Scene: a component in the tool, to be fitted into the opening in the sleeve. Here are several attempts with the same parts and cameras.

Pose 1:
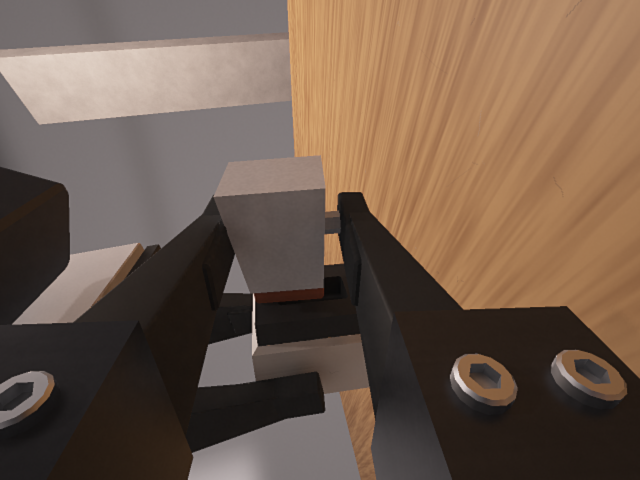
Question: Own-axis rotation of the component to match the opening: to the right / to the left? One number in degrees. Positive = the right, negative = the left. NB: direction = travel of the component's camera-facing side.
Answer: 6
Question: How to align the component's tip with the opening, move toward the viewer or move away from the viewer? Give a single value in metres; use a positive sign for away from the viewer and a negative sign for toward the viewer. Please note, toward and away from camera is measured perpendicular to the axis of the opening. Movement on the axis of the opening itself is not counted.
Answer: 0.0010
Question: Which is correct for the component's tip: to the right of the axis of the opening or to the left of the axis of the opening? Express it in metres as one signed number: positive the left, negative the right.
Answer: 0.0054
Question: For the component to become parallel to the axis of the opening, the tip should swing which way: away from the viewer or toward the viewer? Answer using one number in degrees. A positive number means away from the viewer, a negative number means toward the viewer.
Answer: -5
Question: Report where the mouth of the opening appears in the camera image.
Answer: [311, 289]
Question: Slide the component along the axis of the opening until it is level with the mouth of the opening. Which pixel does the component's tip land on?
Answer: [290, 293]

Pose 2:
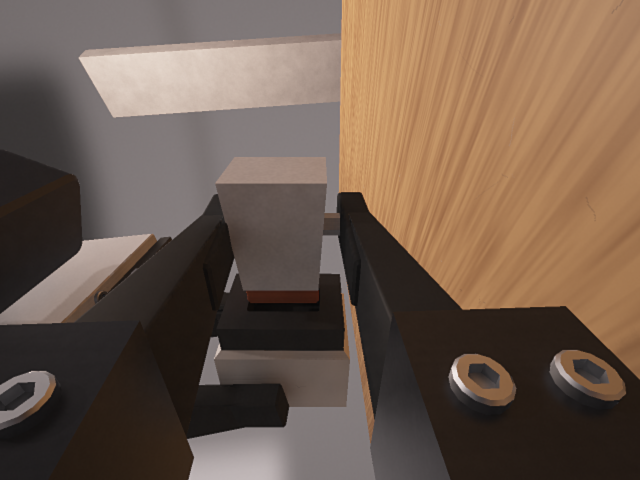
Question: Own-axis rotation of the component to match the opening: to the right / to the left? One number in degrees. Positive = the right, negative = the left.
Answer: 0
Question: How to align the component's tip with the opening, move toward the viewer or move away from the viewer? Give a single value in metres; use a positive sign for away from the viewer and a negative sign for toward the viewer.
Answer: -0.0001
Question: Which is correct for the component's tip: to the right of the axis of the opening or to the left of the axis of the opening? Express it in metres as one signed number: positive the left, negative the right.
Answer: -0.0001
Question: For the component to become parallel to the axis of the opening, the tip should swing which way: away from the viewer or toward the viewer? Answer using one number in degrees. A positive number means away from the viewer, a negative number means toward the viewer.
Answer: 0
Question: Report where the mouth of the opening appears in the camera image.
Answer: [284, 298]
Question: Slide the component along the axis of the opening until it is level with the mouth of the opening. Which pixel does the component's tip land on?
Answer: [285, 298]

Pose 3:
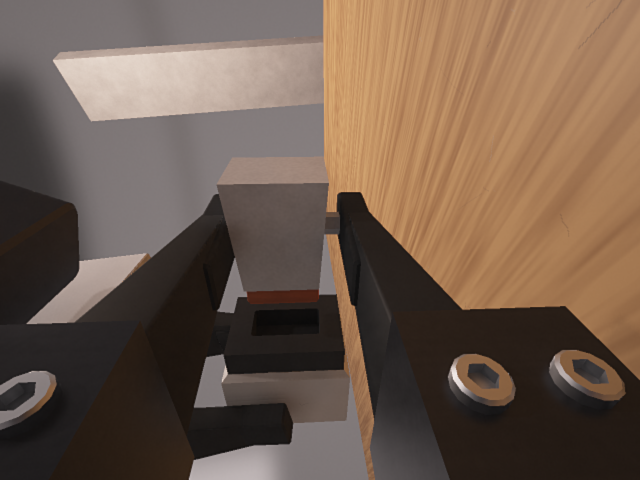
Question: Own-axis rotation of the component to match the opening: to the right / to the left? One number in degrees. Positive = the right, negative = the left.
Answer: 0
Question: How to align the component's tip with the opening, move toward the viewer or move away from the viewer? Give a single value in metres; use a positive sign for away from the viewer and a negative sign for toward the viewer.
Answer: 0.0000
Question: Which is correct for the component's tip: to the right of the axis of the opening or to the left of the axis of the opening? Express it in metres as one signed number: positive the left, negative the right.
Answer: 0.0000
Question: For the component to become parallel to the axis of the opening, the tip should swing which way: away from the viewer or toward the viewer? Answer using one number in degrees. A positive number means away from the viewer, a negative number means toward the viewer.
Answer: 0
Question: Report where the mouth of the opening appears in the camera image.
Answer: [286, 321]
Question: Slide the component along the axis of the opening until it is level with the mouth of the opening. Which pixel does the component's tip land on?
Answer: [286, 321]

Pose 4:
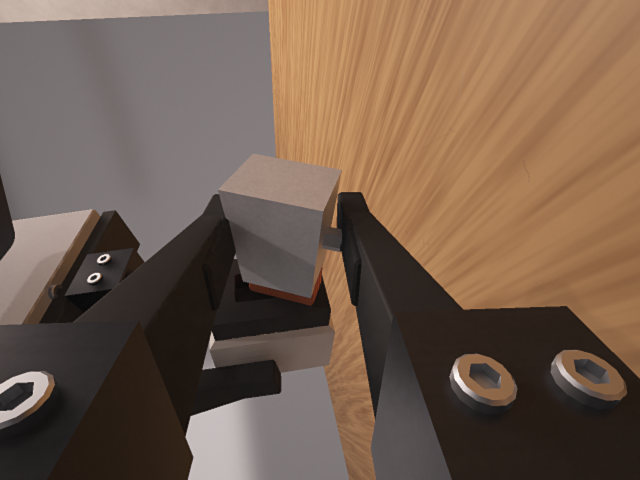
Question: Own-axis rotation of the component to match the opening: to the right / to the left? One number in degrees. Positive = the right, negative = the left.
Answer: 26
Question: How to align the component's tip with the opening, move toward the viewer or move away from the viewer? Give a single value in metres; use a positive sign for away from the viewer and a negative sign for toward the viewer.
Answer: 0.0016
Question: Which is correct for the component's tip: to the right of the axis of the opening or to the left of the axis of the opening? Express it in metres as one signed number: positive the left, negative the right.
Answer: -0.0043
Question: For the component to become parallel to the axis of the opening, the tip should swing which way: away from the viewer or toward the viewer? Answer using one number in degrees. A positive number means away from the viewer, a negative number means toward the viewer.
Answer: 3
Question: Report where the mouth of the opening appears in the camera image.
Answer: [269, 284]
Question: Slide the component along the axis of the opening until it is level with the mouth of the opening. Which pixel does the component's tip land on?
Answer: [286, 288]

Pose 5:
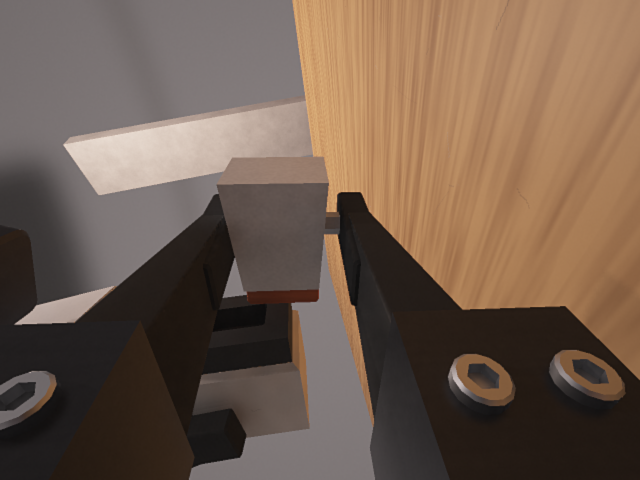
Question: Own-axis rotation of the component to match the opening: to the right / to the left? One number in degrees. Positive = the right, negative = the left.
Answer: 2
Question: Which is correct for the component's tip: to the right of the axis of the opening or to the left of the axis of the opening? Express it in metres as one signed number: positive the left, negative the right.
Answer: -0.0140
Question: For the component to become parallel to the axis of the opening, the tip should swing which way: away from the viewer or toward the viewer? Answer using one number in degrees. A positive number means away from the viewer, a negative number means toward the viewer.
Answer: -10
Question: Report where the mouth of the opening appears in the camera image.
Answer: [230, 318]
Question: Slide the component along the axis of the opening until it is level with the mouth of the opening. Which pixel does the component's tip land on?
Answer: [286, 307]

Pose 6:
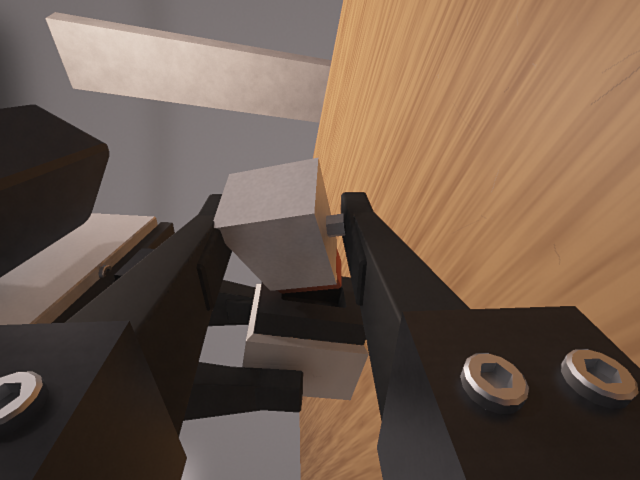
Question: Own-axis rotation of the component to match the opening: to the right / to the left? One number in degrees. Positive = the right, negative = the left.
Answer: 6
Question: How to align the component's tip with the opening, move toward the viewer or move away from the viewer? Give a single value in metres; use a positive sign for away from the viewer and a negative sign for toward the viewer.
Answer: 0.0003
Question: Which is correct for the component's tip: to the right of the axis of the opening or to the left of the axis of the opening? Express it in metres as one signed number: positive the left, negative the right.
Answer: 0.0017
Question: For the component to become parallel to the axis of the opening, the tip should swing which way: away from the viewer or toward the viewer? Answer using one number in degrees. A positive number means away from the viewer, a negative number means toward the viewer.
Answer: -27
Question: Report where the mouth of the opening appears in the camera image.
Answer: [313, 293]
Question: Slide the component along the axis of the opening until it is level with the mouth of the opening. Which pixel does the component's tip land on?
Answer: [307, 292]

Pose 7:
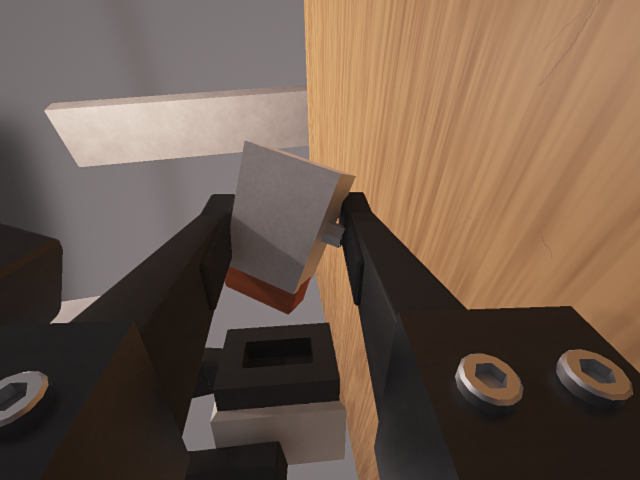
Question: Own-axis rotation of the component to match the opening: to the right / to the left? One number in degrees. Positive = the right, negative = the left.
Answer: 24
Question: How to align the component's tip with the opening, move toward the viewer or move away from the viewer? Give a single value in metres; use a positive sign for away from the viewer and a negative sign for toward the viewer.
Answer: 0.0005
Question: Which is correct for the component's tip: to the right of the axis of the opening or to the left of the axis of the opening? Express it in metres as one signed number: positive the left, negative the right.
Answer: 0.0022
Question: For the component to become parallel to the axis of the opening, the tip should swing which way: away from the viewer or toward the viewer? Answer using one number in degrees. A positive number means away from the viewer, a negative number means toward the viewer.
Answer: 6
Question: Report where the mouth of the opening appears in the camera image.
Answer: [278, 351]
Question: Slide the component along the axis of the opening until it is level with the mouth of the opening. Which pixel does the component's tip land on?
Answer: [269, 354]

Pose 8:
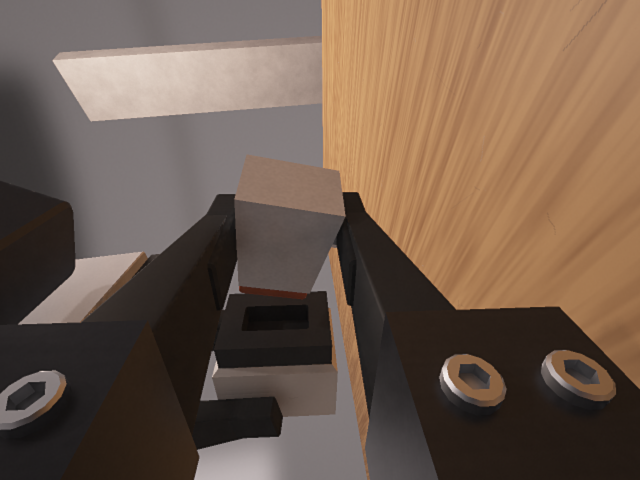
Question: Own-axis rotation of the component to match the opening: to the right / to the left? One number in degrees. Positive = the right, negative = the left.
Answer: 0
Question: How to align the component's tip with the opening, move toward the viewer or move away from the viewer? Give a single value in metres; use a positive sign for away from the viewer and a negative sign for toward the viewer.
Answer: -0.0019
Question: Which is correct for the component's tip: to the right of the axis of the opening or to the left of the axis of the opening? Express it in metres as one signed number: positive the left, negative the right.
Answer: -0.0002
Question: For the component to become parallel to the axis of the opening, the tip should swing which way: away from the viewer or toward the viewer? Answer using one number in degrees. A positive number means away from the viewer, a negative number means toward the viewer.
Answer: -14
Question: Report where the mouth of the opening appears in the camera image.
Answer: [276, 317]
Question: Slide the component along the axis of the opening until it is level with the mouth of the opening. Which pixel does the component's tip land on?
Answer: [276, 312]
